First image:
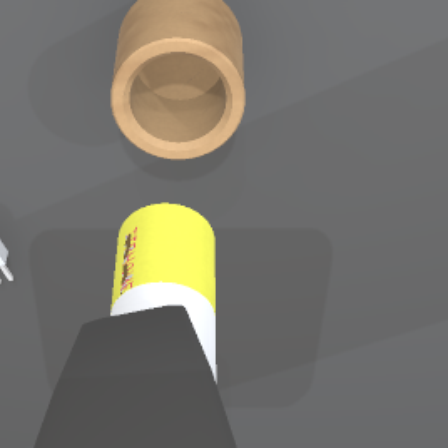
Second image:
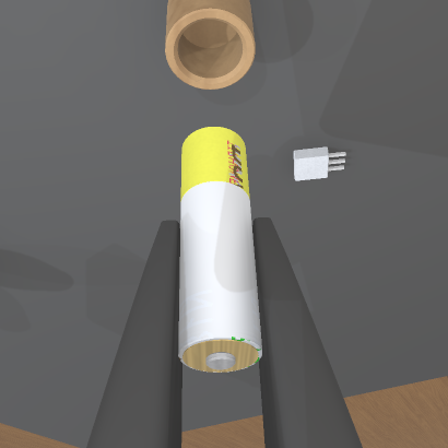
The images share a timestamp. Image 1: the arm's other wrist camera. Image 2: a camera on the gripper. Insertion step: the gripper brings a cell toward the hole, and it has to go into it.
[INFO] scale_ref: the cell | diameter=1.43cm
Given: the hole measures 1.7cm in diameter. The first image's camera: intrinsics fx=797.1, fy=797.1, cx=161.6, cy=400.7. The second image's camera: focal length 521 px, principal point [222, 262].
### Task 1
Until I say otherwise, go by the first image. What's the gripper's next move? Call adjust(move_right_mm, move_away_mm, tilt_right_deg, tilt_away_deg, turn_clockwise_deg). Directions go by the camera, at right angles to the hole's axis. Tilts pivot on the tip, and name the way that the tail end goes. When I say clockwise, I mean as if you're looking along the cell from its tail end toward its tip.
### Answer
adjust(0.8, -0.3, 0, 0, 0)
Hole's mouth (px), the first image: [177, 104]
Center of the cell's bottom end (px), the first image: [166, 240]
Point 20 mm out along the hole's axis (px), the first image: [174, 175]
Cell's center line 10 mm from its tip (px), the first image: [164, 288]
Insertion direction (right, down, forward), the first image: [0.04, -0.79, 0.61]
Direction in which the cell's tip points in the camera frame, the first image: [0.03, -0.79, 0.61]
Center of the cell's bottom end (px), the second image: [213, 150]
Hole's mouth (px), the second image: [210, 52]
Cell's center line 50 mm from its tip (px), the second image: [220, 357]
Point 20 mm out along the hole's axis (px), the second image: [211, 102]
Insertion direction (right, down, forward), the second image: [-0.03, -0.82, 0.56]
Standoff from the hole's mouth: 35.2 mm
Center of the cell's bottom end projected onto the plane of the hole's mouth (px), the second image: [210, 55]
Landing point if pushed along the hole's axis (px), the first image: [173, 105]
